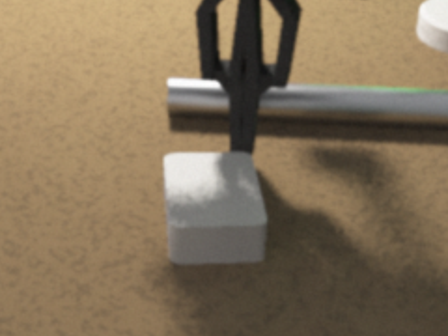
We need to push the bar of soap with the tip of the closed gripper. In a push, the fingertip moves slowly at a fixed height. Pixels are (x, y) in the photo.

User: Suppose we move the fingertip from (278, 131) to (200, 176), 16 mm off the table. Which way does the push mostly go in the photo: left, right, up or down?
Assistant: left

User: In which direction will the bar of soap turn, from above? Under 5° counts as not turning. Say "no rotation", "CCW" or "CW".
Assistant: CCW
